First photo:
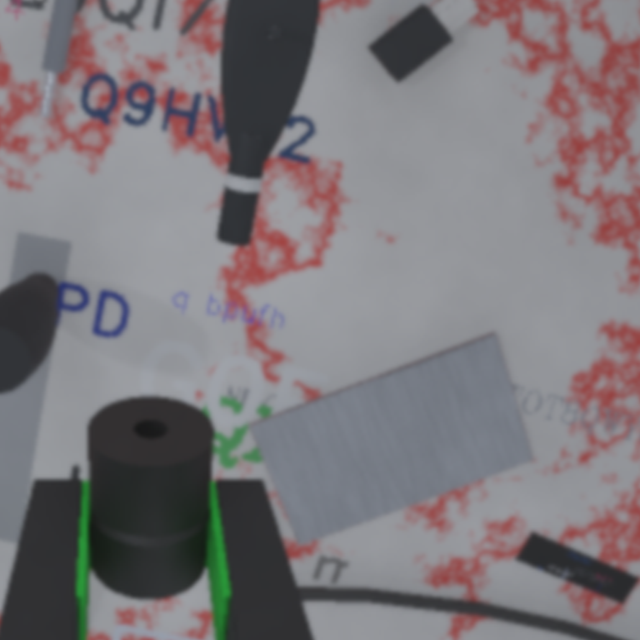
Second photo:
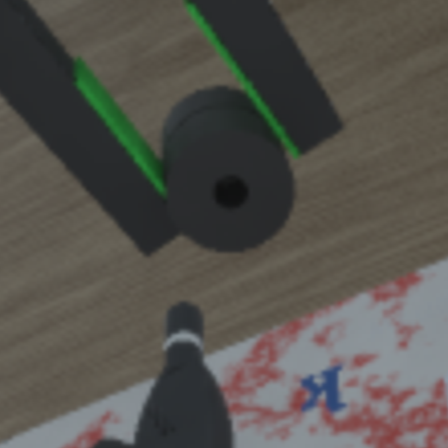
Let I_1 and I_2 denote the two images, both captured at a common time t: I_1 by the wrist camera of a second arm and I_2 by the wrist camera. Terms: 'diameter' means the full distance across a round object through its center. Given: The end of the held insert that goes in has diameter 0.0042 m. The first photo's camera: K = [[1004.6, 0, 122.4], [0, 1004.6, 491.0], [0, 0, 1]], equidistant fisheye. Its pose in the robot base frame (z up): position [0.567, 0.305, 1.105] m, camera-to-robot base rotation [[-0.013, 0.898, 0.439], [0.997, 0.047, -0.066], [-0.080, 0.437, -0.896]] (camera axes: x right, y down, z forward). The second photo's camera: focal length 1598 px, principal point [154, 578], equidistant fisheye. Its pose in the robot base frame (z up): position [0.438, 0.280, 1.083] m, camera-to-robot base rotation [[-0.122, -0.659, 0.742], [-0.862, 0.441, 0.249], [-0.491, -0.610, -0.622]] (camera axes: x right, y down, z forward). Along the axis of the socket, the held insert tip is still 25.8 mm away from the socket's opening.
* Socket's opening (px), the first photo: [150, 429]
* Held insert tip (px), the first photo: [233, 241]
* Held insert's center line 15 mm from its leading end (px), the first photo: [254, 117]
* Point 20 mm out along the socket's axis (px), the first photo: [152, 289]
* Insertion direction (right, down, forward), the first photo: [0.00, 0.80, 0.60]
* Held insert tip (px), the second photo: [184, 316]
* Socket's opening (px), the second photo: [230, 192]
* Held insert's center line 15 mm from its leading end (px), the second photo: [183, 390]
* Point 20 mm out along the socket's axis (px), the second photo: [242, 246]
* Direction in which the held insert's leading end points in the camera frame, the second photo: [0.02, -0.65, 0.76]
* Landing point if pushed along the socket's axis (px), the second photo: [175, 239]
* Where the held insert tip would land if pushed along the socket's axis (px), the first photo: [222, 423]

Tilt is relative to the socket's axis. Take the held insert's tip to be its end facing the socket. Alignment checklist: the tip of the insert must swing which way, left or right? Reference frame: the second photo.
left

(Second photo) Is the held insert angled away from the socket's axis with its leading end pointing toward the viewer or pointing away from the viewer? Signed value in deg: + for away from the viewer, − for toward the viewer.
-8

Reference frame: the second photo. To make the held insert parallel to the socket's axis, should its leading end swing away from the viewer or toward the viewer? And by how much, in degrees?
8° away

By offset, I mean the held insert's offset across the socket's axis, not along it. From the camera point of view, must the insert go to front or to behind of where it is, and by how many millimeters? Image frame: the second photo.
To front, 5.2 mm

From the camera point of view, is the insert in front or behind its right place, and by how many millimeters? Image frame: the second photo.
Behind, 5.2 mm

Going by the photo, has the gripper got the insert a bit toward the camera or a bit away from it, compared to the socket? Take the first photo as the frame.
A bit away from the camera, 2.0 mm.

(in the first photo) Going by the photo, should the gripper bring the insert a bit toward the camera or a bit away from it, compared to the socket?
A bit toward the camera, 2.0 mm.
